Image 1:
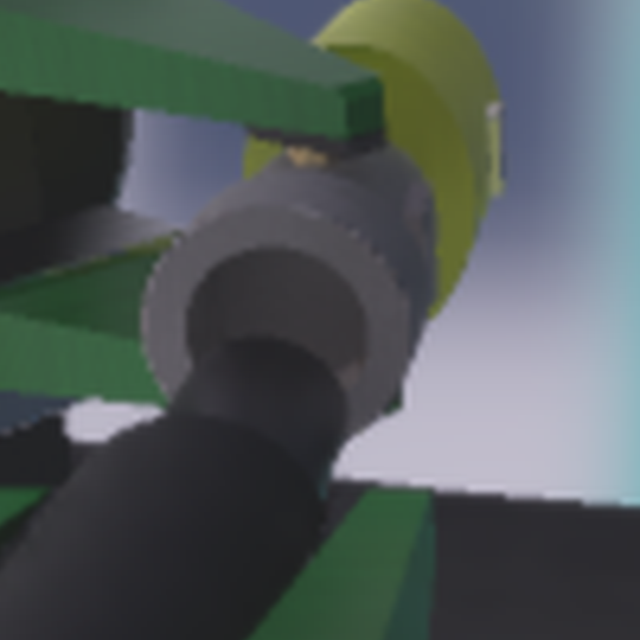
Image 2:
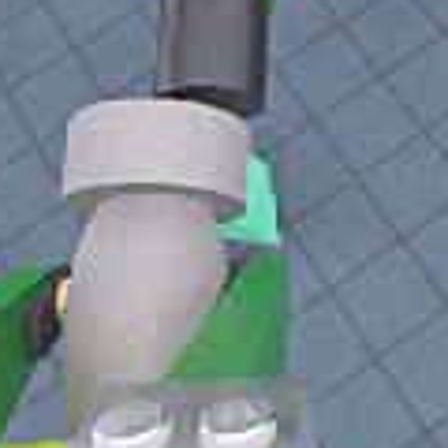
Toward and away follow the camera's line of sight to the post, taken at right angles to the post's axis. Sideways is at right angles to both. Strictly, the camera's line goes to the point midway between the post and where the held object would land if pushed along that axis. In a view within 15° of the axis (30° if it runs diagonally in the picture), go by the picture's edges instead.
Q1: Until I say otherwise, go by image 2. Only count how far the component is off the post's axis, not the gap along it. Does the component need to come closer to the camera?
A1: Yes.
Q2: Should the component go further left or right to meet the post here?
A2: right
